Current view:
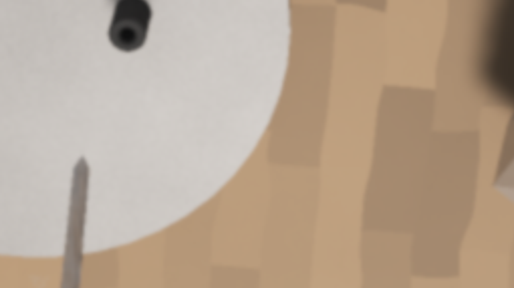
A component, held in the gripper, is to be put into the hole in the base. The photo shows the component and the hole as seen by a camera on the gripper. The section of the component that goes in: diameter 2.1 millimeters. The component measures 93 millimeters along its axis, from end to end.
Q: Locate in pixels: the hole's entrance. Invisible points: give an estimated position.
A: (127,35)
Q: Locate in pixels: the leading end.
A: (82,156)
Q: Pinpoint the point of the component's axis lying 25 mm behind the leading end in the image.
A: (71,274)
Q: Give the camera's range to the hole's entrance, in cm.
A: 20.4 cm
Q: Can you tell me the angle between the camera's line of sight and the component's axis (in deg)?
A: 32°
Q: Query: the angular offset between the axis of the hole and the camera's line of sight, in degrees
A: 26°
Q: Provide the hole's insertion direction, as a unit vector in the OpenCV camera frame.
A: [0.05, -0.38, 0.92]
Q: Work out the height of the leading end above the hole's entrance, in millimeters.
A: 33.4 mm
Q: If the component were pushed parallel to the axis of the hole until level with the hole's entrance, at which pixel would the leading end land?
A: (113,45)
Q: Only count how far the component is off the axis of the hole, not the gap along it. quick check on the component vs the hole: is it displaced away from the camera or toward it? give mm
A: away from the camera, 2.2 mm
